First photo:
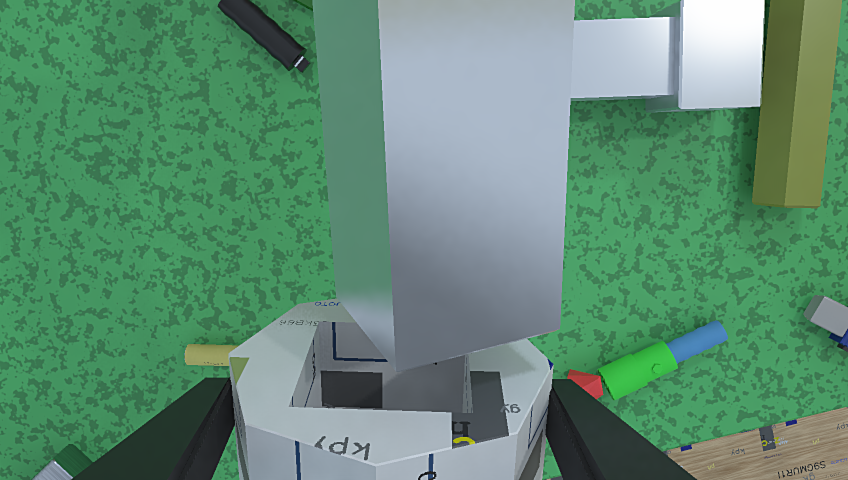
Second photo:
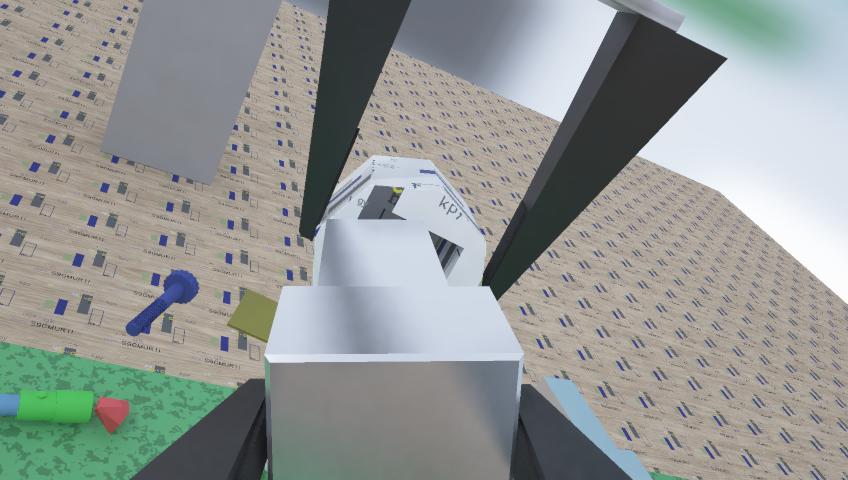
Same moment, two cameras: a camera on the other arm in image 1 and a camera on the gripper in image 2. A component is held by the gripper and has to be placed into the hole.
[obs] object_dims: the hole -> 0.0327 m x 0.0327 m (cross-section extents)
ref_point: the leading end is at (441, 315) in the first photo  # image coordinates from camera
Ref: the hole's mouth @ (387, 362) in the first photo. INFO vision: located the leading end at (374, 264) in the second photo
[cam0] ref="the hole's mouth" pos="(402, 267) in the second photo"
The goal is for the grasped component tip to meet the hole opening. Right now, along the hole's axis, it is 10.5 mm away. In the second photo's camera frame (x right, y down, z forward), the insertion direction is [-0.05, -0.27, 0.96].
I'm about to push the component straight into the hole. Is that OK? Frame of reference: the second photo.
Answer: Not yet. Swing the component's tail end 2 degrees left, pivoting on its leading end. Roll it 26 degrees clockwise, as seen from its tail end. Move the component 9 mm right and 5 mm away from the camera. Then slide it straight in.
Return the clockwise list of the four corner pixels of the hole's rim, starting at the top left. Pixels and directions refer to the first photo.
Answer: (318, 321), (466, 326), (472, 413), (288, 406)
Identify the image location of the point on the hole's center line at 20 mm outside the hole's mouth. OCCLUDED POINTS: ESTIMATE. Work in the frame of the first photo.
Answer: (387, 269)
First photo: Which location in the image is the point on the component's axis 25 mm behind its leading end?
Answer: (438, 191)
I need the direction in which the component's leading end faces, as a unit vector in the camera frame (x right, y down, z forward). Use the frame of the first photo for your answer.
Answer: [0.03, 0.94, 0.35]
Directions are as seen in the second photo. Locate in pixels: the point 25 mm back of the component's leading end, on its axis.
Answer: (377, 291)
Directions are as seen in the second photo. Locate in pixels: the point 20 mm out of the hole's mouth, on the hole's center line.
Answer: (403, 286)
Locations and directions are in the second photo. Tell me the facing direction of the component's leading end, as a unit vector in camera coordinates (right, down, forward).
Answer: [-0.09, -0.29, 0.95]
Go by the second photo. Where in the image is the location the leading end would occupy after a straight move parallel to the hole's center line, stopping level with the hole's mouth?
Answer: (375, 255)
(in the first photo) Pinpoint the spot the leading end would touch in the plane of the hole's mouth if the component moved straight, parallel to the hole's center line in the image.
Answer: (439, 362)
